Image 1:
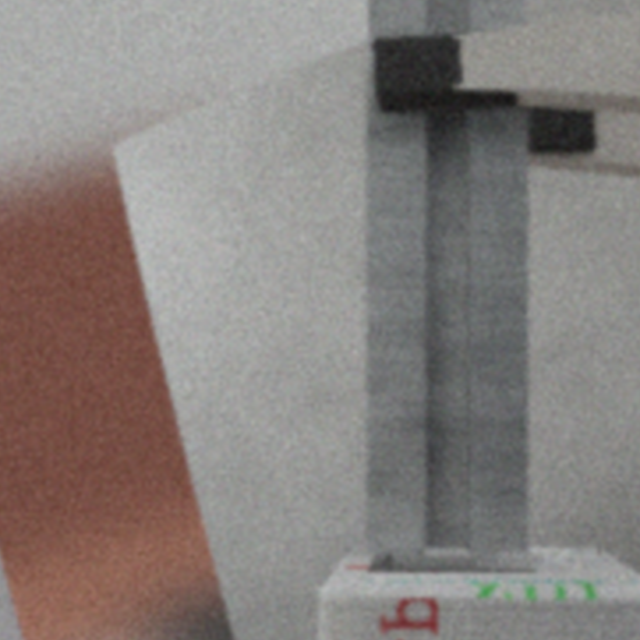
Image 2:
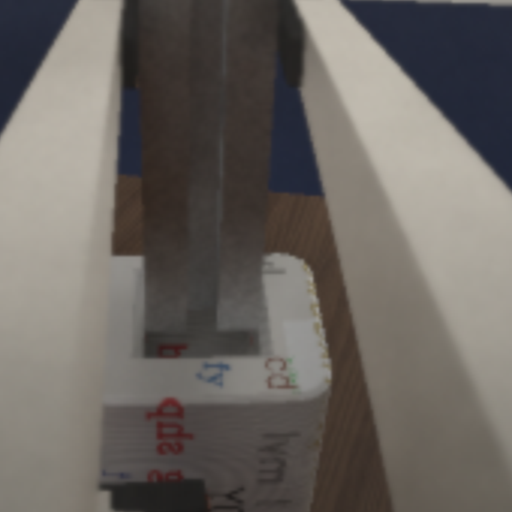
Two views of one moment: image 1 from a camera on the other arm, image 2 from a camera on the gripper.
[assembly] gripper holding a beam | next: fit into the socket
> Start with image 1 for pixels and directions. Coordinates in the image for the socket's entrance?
(464, 562)
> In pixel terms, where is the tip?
(446, 546)
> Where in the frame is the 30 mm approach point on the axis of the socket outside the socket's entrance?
(465, 336)
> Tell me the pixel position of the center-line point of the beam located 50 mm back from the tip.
(446, 174)
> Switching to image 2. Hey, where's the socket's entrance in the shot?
(200, 310)
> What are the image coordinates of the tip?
(199, 293)
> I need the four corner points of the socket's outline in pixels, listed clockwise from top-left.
(144, 274), (252, 272), (261, 348), (143, 350)
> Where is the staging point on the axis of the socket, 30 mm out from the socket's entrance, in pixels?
(203, 181)
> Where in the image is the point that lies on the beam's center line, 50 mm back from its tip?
(204, 59)
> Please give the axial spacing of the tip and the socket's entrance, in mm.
2.1 mm
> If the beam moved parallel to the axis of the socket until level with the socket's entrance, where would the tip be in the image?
(199, 301)
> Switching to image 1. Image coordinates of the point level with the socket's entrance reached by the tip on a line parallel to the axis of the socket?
(446, 562)
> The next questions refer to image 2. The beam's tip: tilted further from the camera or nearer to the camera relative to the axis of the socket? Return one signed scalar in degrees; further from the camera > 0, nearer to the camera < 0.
0
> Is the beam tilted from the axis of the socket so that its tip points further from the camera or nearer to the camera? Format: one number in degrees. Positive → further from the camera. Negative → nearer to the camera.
0
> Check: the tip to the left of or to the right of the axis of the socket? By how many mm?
Left, 0.2 mm
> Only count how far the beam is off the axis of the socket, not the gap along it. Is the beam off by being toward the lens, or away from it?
Away from the lens, 2.4 mm.
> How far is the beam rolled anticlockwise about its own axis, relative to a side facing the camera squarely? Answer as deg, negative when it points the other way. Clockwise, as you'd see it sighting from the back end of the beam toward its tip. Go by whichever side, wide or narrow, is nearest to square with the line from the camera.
+3
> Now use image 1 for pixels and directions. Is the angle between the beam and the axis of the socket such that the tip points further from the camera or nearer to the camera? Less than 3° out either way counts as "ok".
ok
